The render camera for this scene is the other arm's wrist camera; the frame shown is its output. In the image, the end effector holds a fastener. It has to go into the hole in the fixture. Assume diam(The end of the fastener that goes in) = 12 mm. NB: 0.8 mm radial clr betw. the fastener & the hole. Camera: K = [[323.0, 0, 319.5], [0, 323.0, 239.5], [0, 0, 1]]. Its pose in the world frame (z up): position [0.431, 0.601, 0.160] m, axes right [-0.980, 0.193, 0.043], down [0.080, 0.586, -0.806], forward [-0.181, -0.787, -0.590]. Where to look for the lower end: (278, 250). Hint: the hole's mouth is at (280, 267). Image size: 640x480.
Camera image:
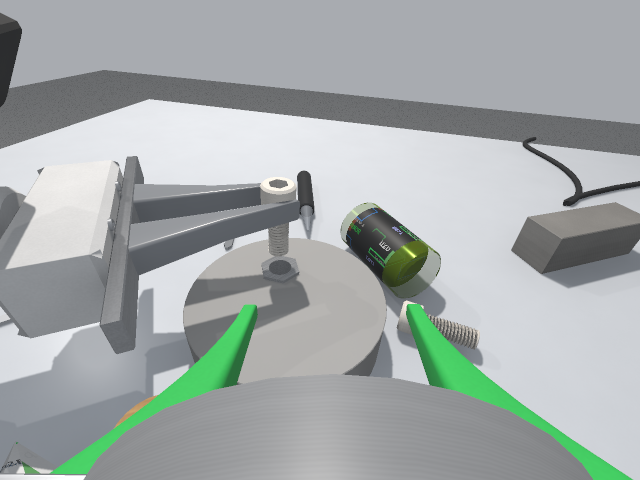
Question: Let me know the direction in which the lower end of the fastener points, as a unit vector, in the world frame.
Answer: [0.03, 0.00, -1.00]
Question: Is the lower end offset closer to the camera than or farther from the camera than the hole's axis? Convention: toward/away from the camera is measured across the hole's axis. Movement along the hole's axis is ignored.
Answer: farther
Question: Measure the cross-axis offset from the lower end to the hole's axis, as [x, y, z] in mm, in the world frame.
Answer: [-0.2, 4.3, 0.0]
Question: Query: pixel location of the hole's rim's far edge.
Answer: (279, 260)
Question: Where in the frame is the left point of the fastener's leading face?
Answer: (268, 251)
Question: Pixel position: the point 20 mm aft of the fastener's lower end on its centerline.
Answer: (278, 222)
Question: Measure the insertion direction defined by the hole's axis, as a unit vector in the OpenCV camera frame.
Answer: [-0.04, 0.81, 0.59]
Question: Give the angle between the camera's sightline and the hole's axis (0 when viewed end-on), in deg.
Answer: 49.0
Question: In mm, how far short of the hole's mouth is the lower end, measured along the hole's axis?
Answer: 9.2 mm
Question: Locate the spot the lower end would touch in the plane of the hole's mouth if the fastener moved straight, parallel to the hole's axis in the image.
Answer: (279, 262)
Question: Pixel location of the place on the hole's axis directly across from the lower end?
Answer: (279, 255)
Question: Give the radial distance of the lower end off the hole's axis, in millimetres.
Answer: 4.3
